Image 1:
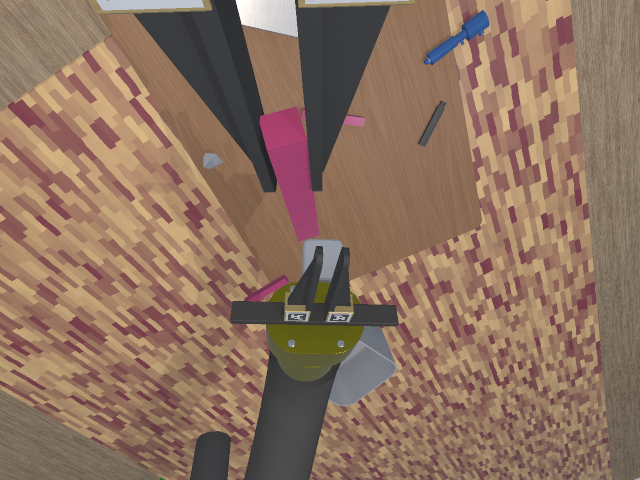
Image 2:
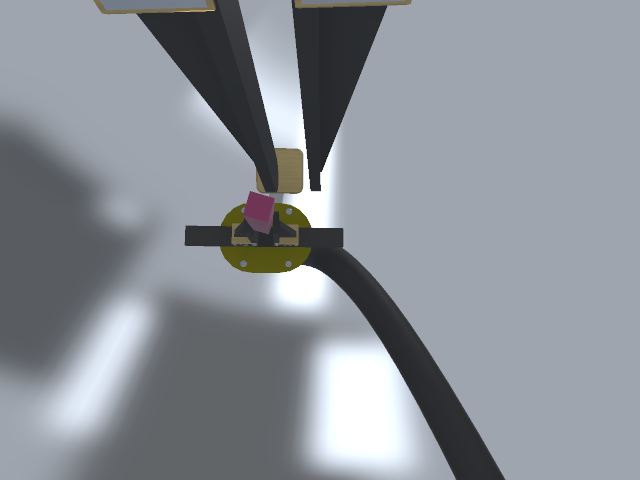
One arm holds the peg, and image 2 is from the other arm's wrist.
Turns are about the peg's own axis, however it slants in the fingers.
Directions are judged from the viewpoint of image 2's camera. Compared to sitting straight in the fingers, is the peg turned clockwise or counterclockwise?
clockwise
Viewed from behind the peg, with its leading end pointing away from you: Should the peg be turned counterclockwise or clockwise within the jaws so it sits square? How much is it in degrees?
15 deg clockwise
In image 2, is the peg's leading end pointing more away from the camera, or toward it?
toward
